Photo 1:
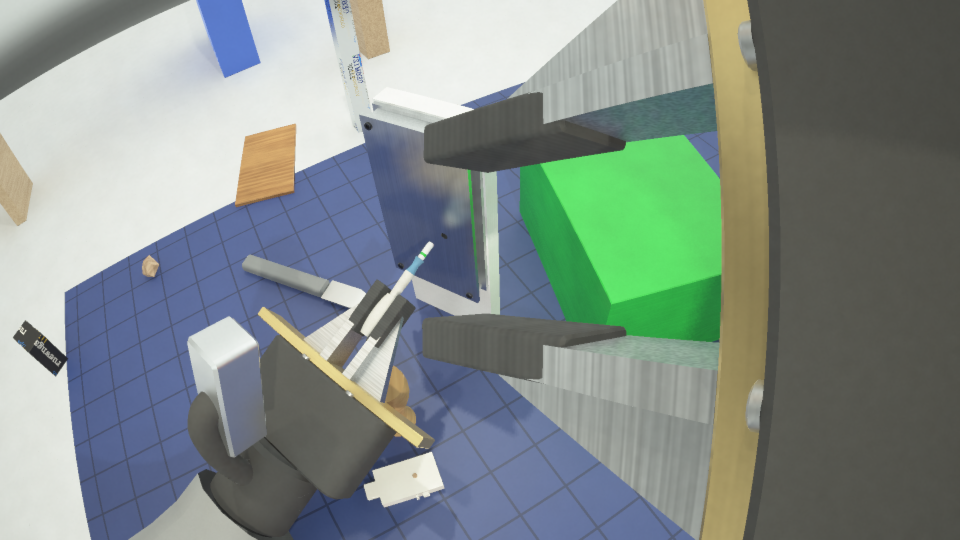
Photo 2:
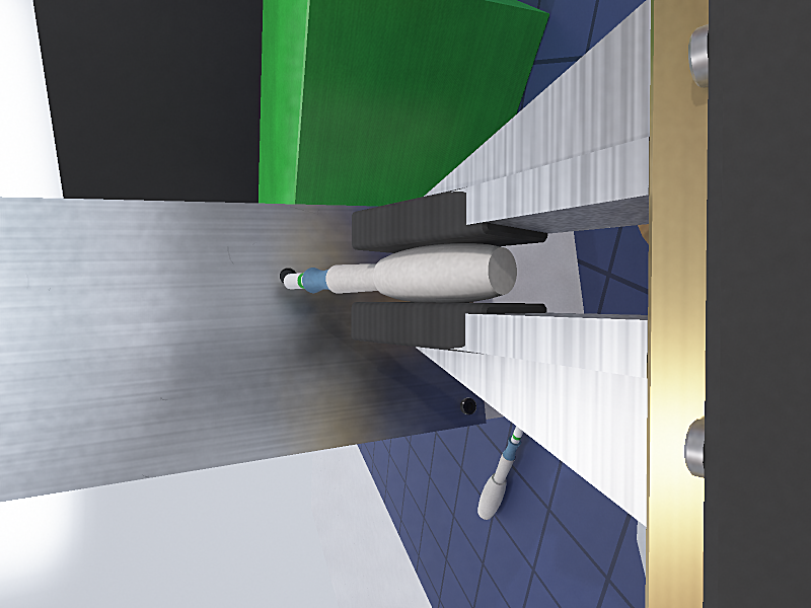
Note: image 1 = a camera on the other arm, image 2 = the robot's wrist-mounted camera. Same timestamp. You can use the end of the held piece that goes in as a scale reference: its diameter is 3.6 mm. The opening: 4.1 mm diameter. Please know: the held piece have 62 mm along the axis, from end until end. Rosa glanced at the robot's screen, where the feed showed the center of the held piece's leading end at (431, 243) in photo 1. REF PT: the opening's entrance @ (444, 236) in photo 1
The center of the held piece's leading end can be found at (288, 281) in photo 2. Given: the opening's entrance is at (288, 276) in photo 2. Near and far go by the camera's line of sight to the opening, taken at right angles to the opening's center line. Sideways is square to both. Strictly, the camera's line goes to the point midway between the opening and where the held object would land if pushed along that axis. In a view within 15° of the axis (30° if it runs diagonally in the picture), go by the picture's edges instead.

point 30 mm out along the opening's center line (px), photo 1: (414, 273)
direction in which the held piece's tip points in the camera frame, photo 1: [0.56, -0.81, 0.18]
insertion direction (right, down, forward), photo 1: [0.49, -0.69, 0.53]
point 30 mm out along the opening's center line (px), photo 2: (310, 249)
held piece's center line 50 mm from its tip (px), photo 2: (442, 273)
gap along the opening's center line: 9 mm
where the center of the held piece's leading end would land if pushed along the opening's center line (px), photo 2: (283, 287)
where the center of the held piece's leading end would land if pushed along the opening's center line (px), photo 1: (439, 232)

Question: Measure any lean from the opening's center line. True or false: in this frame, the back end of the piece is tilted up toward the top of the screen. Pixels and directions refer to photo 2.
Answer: False

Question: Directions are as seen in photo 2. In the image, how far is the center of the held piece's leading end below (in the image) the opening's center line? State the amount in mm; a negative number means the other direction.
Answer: +3

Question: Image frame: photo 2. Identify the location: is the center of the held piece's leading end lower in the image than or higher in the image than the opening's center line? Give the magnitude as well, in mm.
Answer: lower, 3 mm

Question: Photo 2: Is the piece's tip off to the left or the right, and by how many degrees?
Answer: The left, 21°

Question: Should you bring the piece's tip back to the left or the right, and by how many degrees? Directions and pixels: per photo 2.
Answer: The right, 21°

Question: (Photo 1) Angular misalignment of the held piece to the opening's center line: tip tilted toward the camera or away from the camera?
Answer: toward
